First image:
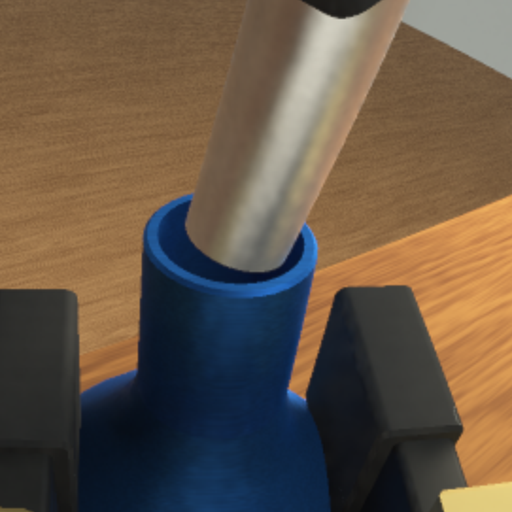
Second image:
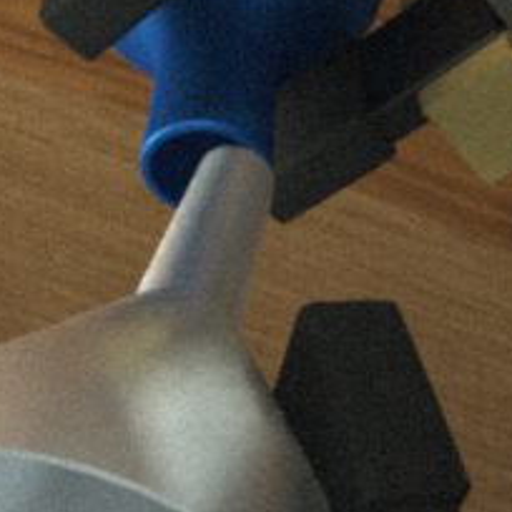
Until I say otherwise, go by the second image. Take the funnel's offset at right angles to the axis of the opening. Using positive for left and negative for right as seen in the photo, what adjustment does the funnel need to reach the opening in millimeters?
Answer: +3.8 mm
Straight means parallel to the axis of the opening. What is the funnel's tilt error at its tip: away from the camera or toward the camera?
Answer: The tip is off by 9° away from the camera.
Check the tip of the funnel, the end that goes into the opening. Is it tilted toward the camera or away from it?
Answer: Away from it
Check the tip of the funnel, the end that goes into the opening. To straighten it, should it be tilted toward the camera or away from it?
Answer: Toward the camera
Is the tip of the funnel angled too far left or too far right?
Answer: Too far right
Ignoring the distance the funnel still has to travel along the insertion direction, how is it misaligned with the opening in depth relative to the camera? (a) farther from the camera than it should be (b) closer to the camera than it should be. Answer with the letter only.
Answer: b
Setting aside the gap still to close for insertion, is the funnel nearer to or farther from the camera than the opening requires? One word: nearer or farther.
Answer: nearer
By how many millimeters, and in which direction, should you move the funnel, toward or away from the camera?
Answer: 3.3 mm away from the camera
